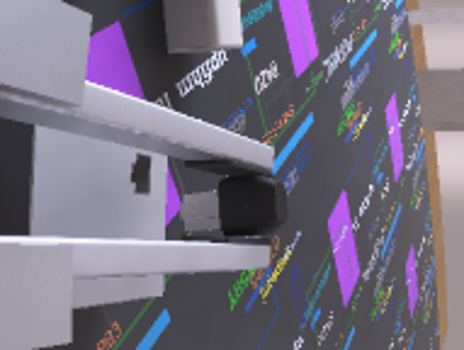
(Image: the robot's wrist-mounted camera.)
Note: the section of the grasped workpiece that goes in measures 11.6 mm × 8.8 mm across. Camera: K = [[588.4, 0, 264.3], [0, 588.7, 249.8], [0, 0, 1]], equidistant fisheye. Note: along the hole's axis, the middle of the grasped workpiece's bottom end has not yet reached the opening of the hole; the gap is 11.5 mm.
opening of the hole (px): [142, 174]
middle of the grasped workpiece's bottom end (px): [189, 213]
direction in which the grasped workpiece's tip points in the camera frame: [-0.89, 0.07, 0.45]
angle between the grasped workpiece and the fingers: 89 degrees
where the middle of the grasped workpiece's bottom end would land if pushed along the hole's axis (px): [160, 212]
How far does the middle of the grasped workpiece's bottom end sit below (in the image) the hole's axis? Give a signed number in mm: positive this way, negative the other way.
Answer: 12.8
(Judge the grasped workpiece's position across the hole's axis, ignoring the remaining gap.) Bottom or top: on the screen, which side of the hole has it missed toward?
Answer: bottom
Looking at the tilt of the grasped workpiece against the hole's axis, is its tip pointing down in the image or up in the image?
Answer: down
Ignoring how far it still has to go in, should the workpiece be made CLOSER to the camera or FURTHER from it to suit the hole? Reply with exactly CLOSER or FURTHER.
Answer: CLOSER
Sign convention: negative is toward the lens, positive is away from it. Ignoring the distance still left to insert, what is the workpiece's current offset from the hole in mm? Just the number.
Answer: 10.0
